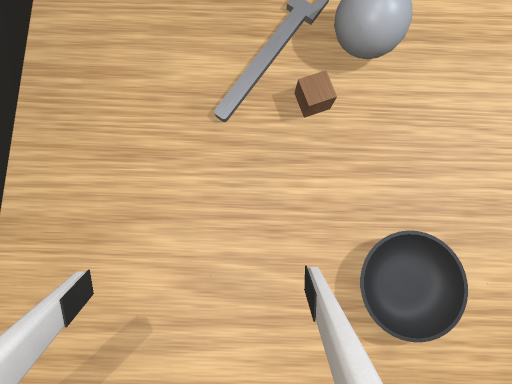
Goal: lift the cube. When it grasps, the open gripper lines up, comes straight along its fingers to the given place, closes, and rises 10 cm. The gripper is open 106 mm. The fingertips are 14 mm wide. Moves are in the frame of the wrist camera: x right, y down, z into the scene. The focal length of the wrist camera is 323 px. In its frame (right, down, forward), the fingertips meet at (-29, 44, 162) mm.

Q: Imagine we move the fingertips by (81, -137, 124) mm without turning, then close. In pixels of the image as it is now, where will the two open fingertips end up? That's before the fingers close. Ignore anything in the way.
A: (255, 87) and (374, 86)

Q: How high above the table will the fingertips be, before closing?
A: 17 mm

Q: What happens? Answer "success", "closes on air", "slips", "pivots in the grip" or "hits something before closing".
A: success
